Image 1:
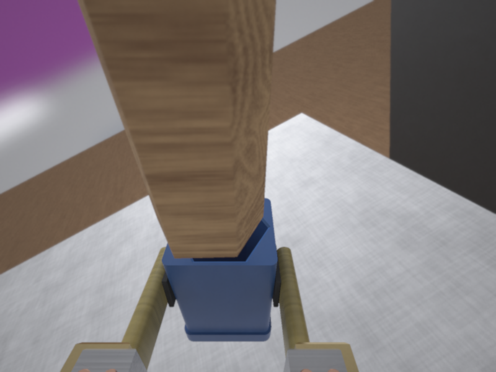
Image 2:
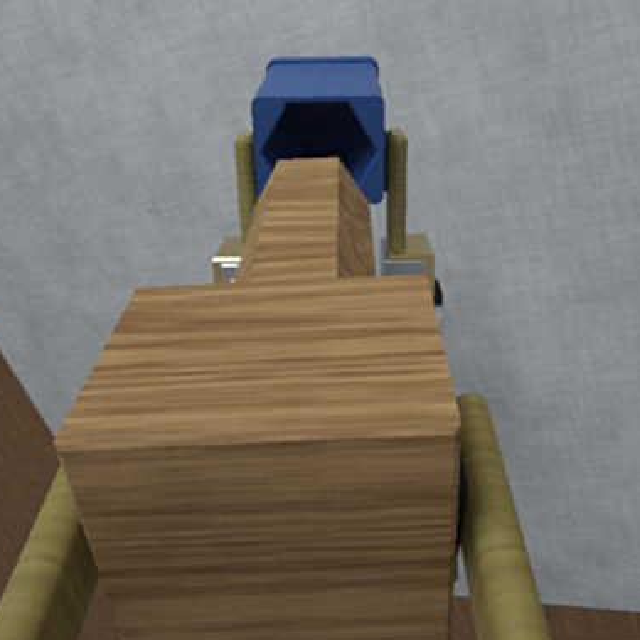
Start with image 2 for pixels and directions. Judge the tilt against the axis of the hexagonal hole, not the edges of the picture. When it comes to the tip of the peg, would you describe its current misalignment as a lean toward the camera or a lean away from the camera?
Toward

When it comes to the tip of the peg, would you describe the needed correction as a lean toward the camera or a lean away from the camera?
Away

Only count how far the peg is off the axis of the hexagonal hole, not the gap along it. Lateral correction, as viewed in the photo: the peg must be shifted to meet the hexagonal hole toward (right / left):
Right

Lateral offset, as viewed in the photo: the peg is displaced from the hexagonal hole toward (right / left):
Left

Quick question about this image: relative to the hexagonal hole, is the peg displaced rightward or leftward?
It's displaced leftward.

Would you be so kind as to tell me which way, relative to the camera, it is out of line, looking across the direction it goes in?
Away from the camera

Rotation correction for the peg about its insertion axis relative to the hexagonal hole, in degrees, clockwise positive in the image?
+2
